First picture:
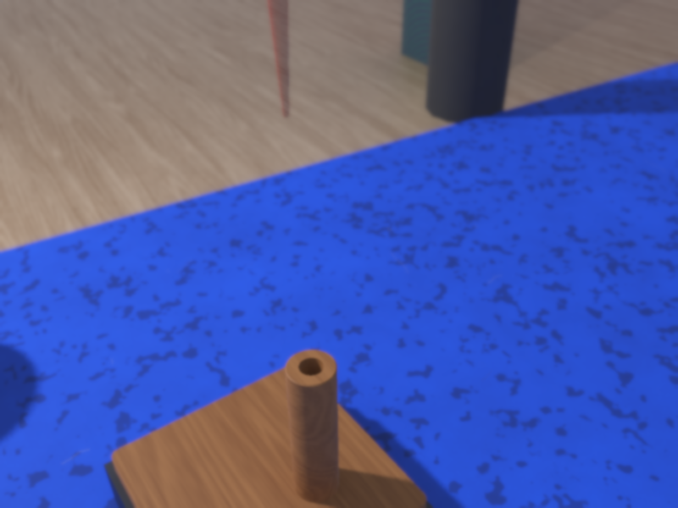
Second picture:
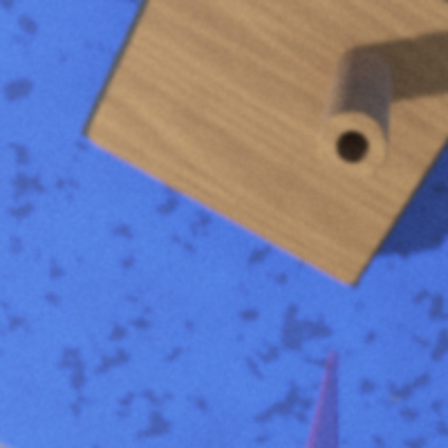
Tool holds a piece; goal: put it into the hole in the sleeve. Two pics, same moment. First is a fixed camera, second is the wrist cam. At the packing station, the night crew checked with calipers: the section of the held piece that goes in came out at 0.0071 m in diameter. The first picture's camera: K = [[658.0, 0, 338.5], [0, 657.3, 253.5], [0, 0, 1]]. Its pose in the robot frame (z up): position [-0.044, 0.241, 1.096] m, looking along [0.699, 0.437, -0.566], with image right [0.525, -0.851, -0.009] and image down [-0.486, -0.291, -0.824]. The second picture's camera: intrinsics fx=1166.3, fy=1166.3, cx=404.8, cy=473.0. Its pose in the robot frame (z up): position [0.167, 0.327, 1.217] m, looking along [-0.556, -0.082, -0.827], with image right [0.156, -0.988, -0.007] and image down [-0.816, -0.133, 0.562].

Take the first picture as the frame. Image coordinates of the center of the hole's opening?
x=311, y=366
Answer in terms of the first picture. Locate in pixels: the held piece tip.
x=286, y=116
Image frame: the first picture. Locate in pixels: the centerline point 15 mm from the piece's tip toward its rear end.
x=281, y=50
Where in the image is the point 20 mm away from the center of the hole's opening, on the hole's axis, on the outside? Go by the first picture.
x=308, y=316
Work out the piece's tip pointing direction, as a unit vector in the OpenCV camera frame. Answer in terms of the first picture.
[0.02, 0.82, 0.58]
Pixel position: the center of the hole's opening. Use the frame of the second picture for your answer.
x=352, y=146
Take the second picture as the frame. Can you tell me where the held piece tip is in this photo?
x=334, y=353
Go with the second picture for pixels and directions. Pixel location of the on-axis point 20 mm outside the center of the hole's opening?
x=348, y=177
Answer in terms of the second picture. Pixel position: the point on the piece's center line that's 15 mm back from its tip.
x=329, y=398
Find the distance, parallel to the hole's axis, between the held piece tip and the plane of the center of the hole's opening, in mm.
85.3 mm
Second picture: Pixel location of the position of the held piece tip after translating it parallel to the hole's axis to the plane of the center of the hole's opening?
x=355, y=179
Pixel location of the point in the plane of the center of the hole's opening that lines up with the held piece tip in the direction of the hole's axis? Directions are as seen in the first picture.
x=301, y=384
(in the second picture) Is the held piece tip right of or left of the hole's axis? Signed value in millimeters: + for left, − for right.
-1.6
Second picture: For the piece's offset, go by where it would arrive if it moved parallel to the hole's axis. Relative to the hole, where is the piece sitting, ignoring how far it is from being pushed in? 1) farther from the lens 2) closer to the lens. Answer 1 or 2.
1
